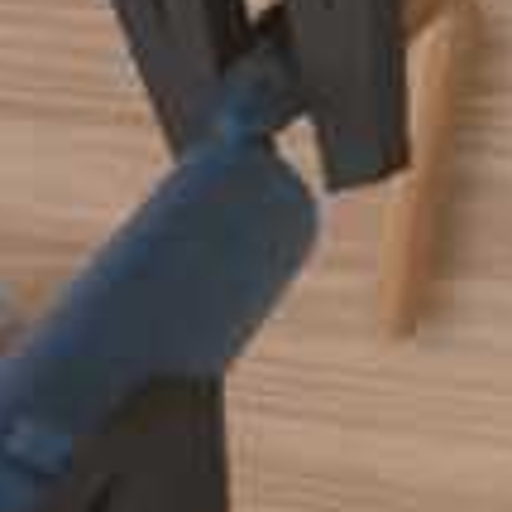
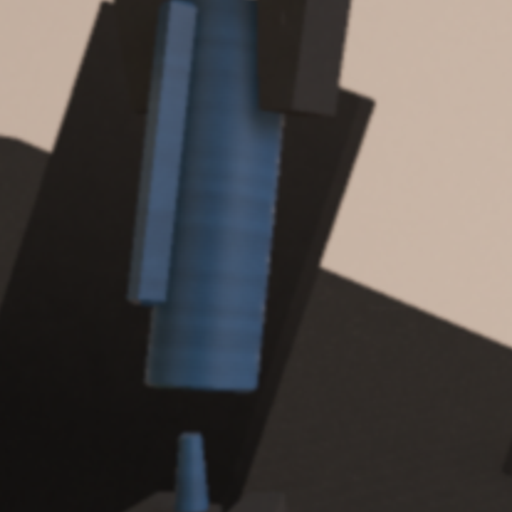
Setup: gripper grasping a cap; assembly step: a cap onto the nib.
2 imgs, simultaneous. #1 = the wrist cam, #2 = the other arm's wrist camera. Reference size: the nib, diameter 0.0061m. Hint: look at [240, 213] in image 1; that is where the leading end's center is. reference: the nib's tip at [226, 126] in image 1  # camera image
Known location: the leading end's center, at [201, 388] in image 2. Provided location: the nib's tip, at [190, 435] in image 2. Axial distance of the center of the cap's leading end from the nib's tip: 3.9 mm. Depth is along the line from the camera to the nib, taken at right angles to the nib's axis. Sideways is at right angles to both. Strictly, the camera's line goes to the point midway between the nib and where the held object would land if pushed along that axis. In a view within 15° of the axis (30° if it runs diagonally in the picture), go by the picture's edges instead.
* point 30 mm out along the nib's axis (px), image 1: [51, 279]
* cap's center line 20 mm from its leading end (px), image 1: [121, 365]
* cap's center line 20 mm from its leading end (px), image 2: [221, 189]
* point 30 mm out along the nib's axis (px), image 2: [186, 122]
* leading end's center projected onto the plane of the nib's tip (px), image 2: [201, 426]
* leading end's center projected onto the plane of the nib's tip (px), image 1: [258, 195]
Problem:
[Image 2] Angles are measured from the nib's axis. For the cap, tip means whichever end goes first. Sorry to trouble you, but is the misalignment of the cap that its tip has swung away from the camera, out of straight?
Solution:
No
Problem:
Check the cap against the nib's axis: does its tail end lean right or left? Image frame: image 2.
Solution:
right
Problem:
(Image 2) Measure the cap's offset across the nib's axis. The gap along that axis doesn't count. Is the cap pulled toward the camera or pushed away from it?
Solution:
pushed
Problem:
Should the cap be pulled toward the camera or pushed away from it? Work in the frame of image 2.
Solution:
pulled
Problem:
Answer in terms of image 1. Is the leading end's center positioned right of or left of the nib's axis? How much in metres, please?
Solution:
right, 0.0018 m
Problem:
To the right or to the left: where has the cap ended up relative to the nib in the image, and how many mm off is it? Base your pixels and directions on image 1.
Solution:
To the right, 1.8 mm
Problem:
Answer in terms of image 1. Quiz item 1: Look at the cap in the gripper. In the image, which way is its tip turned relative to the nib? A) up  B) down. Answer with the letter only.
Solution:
A
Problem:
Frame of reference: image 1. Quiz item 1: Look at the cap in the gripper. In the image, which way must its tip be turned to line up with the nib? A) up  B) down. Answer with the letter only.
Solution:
B
